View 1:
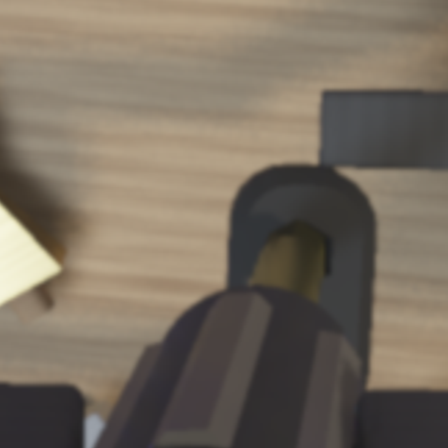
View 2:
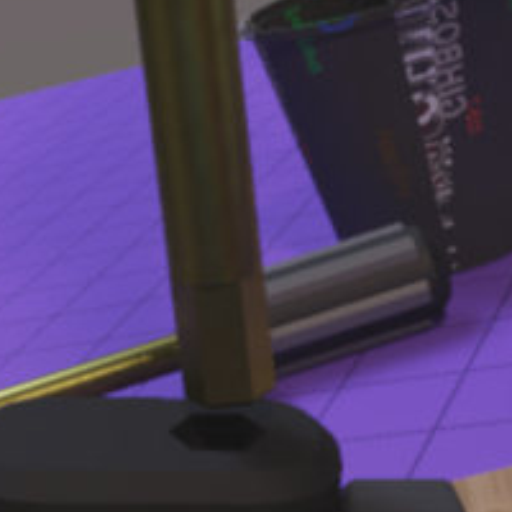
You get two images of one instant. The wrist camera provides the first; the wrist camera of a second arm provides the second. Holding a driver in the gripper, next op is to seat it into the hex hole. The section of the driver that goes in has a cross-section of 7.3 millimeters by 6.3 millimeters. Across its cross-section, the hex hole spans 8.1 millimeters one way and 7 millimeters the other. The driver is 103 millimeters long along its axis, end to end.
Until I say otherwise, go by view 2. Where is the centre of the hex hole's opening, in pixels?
[218, 432]
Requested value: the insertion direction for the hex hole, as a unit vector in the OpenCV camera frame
[0.00, 0.88, 0.48]
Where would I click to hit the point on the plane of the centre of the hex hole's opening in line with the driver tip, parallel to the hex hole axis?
[229, 427]
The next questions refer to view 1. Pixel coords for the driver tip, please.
[296, 249]
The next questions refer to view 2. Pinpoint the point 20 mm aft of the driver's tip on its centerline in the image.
[200, 142]
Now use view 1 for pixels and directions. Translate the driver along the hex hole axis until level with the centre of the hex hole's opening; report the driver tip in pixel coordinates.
[295, 247]
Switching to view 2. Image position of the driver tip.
[230, 396]
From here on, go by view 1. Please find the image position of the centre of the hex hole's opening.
[302, 255]
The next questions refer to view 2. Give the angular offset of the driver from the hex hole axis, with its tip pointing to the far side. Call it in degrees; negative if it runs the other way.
-6
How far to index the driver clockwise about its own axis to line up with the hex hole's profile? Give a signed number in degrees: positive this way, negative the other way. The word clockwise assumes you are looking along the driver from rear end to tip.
-1
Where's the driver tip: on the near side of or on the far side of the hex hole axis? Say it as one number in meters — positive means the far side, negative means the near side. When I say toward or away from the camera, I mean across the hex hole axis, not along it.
0.001
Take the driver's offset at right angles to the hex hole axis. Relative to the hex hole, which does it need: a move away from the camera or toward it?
toward
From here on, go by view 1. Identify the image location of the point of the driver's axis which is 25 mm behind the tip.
[280, 302]
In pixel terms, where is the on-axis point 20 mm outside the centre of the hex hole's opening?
[311, 273]
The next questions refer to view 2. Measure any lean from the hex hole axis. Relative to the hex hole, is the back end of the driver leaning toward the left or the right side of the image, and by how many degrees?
Toward the left side, 8 degrees
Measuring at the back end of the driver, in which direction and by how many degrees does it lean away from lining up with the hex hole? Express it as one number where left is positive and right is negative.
+8°
